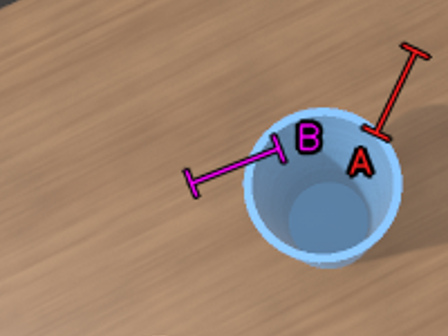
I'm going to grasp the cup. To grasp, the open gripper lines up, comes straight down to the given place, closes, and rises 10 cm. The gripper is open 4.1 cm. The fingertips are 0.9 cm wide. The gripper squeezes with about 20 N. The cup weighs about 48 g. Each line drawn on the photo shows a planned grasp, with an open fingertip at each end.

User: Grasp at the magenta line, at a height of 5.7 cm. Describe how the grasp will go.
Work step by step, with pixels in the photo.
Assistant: Open fingertips: [191, 183] and [278, 148]
Way in: a finger hits the cup at [281, 120].
Answer: A finger hits the cup on the way in.
